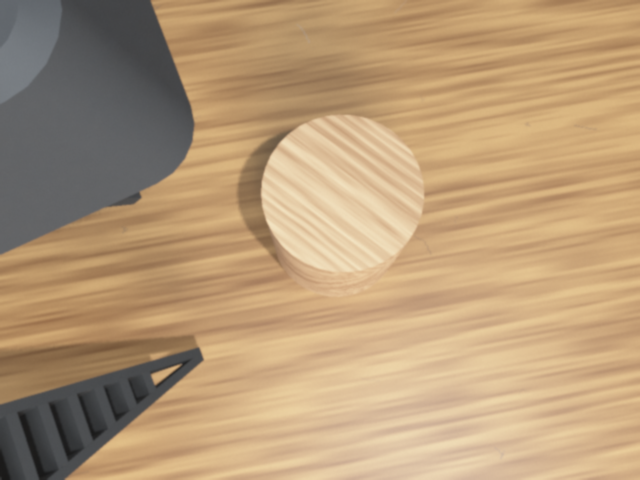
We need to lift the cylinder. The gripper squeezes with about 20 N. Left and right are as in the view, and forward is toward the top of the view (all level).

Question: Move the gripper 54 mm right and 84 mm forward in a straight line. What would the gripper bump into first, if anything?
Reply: The cylinder
